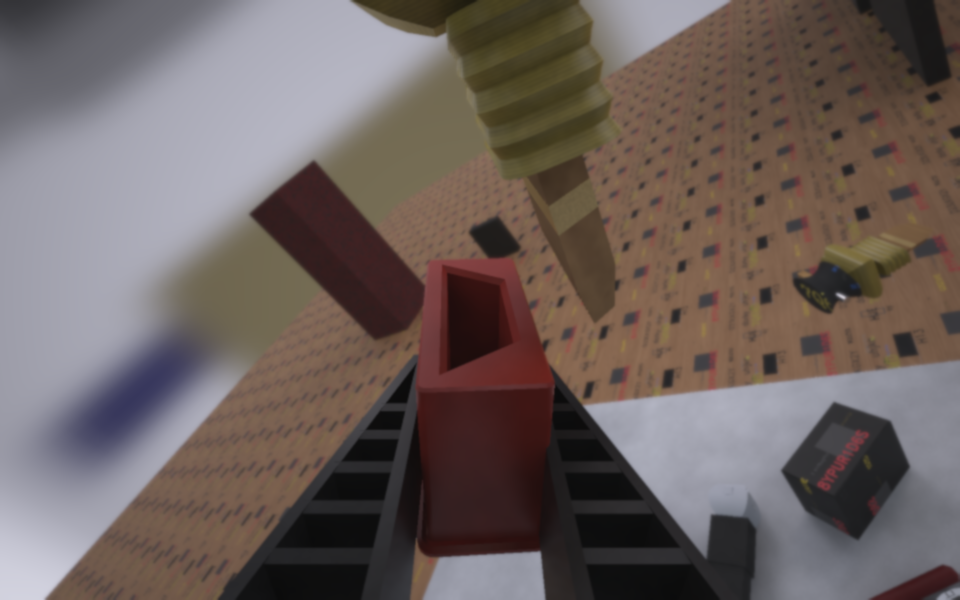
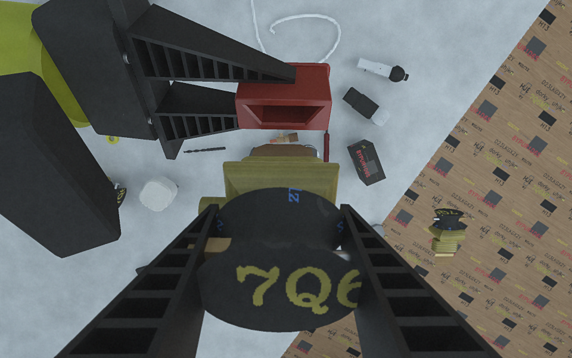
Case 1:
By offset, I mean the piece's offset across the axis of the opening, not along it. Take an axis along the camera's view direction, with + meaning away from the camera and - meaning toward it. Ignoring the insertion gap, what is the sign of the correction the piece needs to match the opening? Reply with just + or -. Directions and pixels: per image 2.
-
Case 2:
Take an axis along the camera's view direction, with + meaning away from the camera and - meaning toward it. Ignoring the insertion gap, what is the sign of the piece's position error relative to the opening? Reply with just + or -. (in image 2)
+
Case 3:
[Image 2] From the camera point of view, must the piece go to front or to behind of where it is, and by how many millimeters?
To front, 19.0 mm
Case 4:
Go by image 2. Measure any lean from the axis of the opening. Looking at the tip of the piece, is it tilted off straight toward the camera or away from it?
Away
